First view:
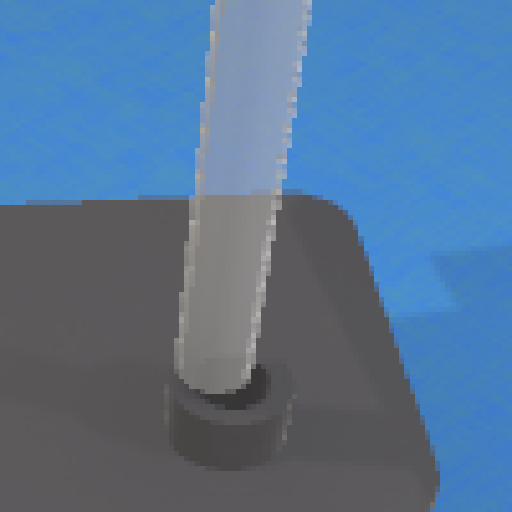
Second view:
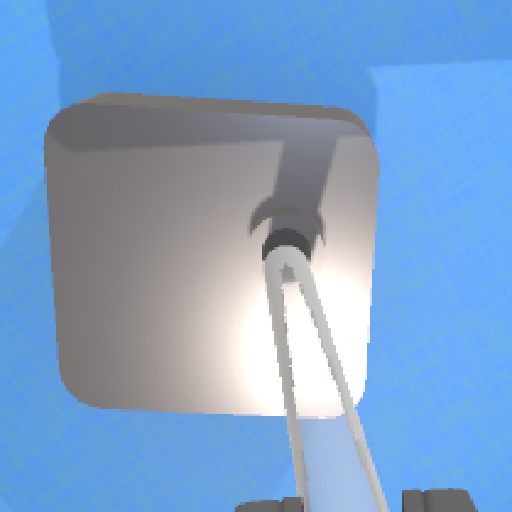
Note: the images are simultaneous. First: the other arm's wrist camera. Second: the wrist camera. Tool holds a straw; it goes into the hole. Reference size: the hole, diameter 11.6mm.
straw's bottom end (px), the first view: (213, 365)
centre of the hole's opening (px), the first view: (231, 381)
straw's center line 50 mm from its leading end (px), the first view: (255, 56)
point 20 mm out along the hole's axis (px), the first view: (246, 266)
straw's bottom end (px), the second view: (286, 268)
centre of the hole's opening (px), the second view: (286, 253)
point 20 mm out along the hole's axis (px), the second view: (283, 273)
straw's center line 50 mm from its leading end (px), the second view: (302, 336)
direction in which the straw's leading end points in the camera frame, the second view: [-0.14, -0.44, 0.89]
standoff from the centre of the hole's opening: 3.3 mm
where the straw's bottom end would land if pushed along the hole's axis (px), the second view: (286, 265)
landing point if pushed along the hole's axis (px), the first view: (211, 383)
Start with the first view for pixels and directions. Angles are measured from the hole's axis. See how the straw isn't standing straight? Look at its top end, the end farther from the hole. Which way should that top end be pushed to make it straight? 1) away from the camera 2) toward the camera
1
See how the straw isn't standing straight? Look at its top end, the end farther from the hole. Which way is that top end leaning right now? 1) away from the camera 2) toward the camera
2
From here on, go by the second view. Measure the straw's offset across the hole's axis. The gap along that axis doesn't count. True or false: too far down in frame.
True
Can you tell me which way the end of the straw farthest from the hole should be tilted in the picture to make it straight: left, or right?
Left
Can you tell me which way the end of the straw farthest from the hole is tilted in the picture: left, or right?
Right
